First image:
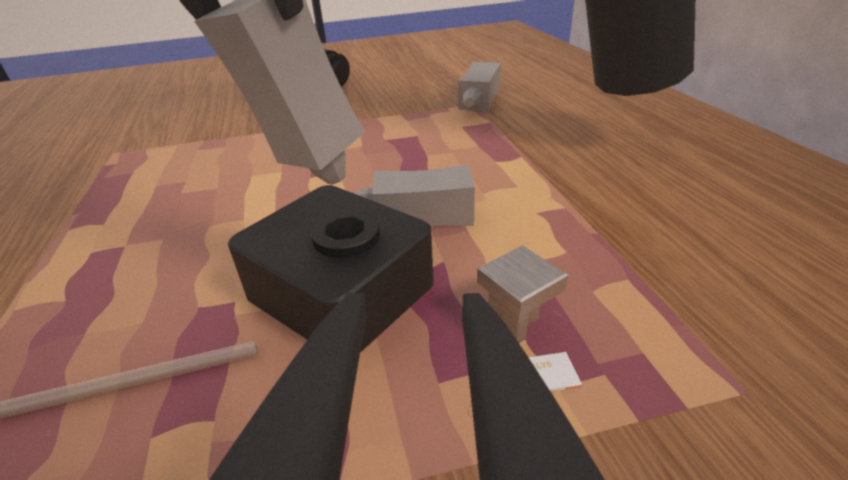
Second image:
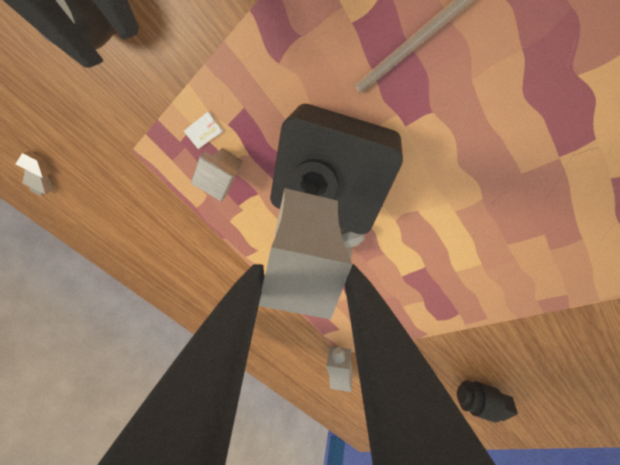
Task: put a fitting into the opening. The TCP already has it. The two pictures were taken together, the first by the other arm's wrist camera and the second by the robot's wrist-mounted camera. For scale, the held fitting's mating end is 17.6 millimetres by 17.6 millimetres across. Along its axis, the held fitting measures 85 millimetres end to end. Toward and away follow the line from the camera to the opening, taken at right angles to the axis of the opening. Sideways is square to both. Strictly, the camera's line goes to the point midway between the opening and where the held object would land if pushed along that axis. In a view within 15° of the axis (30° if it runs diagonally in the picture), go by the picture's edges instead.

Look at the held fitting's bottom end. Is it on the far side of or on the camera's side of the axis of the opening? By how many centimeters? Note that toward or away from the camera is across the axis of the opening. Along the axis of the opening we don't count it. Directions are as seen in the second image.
0.06 cm to the far side
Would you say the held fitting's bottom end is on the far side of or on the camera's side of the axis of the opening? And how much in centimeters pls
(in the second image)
0.06 cm to the far side
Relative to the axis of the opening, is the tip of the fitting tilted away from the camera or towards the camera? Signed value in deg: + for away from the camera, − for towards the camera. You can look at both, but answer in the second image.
13
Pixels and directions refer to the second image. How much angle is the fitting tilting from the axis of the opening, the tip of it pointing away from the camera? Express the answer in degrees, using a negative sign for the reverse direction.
13
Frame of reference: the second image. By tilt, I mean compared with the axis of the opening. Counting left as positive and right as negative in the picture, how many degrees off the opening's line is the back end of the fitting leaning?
-8°
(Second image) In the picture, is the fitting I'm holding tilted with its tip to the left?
Yes
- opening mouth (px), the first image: (344, 227)
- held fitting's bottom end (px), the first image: (336, 178)
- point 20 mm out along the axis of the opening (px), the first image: (339, 194)
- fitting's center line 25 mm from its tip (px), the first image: (314, 134)
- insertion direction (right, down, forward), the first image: [0.05, 0.81, 0.59]
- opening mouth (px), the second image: (313, 184)
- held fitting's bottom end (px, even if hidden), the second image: (305, 205)
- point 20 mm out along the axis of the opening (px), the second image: (307, 198)
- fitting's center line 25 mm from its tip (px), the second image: (305, 222)
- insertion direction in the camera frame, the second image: [0.21, -0.60, 0.77]
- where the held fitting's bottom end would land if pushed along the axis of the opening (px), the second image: (314, 186)
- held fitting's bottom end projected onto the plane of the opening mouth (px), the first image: (344, 226)
